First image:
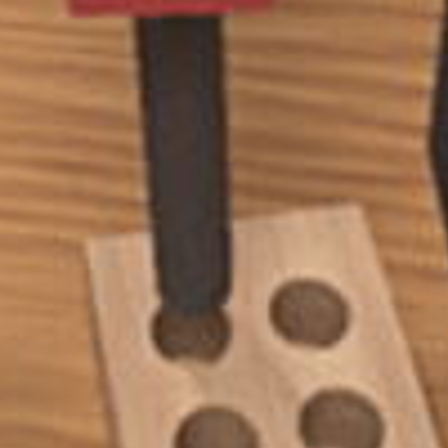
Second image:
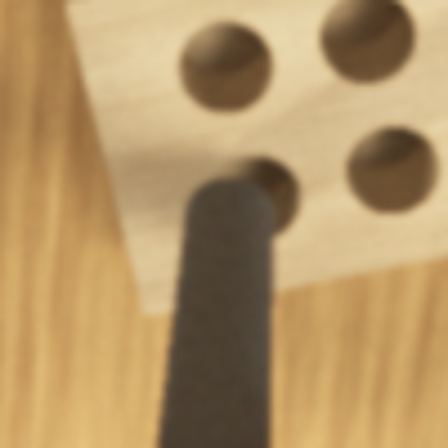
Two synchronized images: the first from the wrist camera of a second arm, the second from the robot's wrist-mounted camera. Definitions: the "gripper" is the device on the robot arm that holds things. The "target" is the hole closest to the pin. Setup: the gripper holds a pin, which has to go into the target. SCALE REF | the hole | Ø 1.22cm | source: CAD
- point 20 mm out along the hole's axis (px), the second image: [259, 258]
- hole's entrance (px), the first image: [191, 330]
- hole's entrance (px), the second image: [255, 199]
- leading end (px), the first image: [194, 282]
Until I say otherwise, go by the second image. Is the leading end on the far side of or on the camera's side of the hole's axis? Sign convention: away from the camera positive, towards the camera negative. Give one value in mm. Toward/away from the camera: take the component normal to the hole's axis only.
-0.4
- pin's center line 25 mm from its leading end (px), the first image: [187, 173]
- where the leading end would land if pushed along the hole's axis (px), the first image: [192, 310]
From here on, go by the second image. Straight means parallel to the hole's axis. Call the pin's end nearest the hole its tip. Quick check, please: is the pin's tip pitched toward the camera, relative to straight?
Yes
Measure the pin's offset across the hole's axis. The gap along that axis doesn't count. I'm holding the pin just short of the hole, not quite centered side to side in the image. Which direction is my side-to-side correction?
Rightward.
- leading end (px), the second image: [229, 218]
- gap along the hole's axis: 7.4 mm
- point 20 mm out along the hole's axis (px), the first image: [195, 253]
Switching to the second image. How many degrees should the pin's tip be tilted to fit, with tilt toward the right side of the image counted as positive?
-3°
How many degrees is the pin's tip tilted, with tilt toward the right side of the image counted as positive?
3°
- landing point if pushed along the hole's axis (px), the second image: [228, 197]
